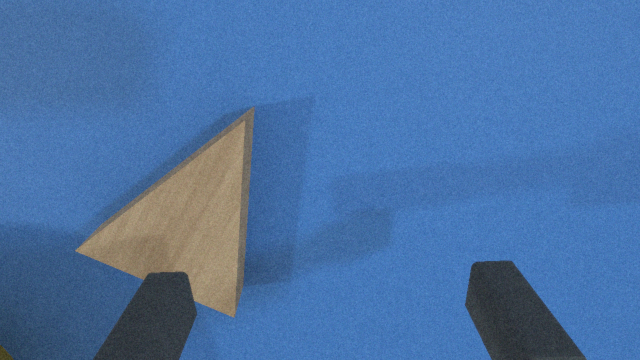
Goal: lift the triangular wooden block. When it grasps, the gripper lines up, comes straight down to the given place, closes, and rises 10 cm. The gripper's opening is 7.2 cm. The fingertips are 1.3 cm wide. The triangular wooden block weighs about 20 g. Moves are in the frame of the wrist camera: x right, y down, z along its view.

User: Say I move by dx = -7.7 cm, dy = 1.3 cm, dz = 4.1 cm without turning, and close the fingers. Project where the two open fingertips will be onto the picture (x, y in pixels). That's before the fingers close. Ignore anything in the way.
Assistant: (23, 295) and (214, 289)

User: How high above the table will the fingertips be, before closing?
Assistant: 1.0 cm

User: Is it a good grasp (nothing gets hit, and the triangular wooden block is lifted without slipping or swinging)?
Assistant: No.

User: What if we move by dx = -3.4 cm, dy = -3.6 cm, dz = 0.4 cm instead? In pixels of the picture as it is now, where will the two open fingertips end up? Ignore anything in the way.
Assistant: (73, 159) and (334, 149)

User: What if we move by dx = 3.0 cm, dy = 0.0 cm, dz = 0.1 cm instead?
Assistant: (307, 292) and (579, 283)

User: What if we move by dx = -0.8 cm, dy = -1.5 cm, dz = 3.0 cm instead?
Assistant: (199, 224) and (407, 217)

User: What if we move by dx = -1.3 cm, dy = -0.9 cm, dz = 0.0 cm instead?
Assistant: (143, 259) and (416, 249)

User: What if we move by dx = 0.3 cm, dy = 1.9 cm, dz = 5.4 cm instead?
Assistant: (244, 299) and (421, 294)
